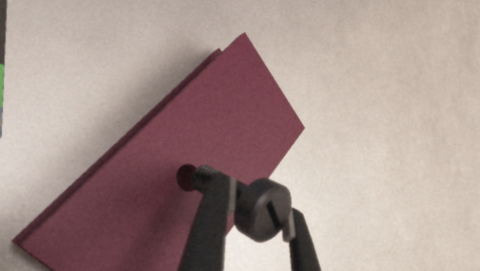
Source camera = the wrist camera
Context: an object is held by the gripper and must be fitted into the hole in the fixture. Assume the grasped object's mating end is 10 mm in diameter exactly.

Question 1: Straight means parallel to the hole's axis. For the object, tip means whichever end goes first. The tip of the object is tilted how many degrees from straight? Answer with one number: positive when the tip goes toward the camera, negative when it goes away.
+6°
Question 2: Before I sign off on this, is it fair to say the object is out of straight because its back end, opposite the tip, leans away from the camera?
Yes
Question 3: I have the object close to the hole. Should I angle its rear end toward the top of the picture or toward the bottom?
Top
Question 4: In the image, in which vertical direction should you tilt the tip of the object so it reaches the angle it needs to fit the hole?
Down
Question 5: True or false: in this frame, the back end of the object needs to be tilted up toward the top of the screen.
True
